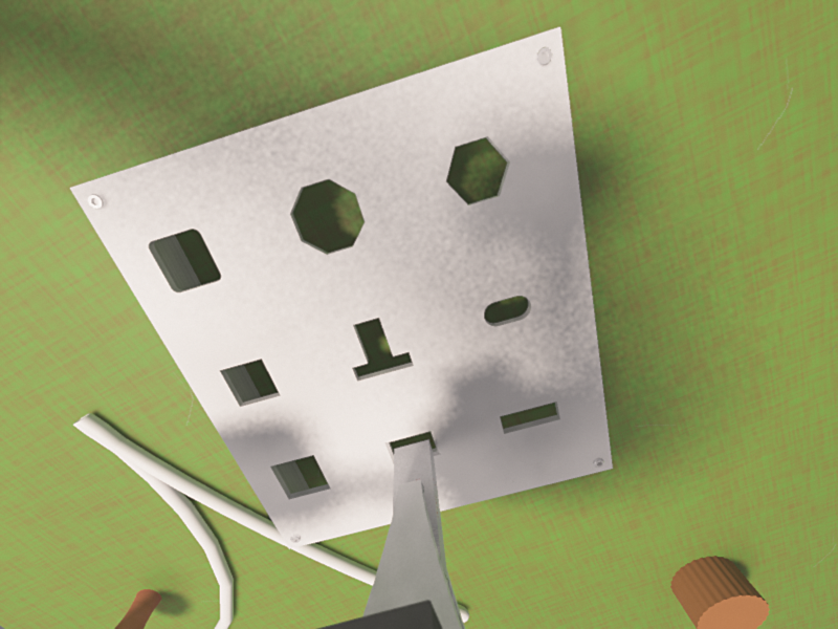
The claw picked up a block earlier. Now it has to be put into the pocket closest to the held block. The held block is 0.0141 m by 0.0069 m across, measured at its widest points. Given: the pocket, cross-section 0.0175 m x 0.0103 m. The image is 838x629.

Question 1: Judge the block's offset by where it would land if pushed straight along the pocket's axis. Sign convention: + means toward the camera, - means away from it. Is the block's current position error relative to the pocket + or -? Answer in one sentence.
The error is -.
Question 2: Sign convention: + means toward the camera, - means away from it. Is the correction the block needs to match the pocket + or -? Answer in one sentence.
The correction is +.
